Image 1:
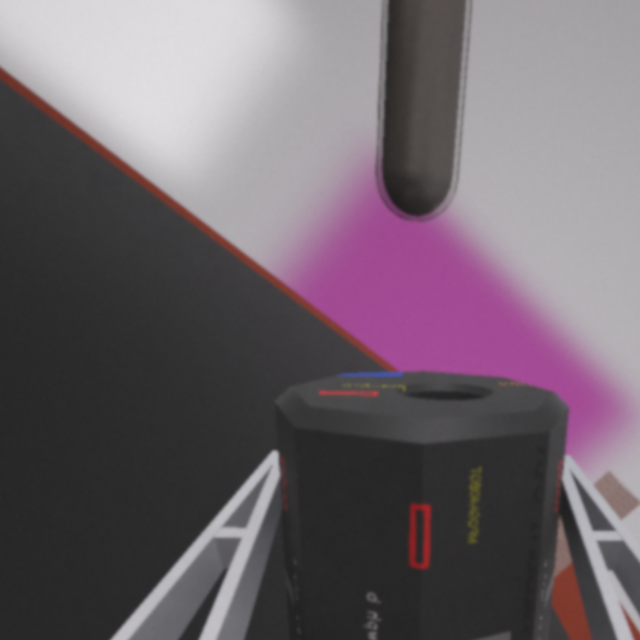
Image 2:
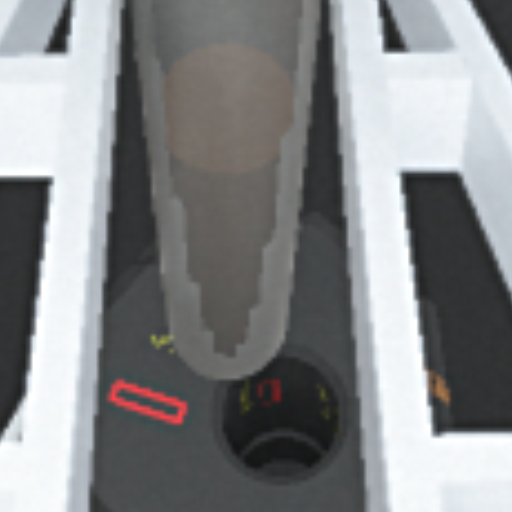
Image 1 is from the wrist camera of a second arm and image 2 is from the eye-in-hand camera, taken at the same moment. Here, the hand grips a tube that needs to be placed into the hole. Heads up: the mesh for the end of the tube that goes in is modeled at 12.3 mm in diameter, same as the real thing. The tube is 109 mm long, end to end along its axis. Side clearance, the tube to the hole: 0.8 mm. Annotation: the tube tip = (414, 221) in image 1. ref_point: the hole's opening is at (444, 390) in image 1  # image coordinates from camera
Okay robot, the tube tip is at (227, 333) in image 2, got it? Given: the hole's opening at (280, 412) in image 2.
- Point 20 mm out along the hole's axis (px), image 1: (448, 263)
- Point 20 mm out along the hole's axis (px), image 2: (278, 358)
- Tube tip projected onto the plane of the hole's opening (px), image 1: (413, 391)
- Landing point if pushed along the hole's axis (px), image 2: (235, 405)
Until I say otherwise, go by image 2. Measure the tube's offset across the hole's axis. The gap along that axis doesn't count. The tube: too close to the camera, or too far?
Too far
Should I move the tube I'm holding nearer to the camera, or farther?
I should move it nearer.
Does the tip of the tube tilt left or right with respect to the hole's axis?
Left
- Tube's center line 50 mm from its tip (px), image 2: (226, 158)
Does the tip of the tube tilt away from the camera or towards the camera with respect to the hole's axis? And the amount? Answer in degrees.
Away, 3 deg
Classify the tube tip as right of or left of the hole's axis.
Left
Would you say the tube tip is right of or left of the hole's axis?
Left
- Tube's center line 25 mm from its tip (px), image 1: (426, 23)
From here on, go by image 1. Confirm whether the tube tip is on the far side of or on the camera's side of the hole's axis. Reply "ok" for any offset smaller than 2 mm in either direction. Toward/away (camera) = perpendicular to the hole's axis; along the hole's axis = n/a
ok
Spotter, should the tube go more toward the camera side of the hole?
No
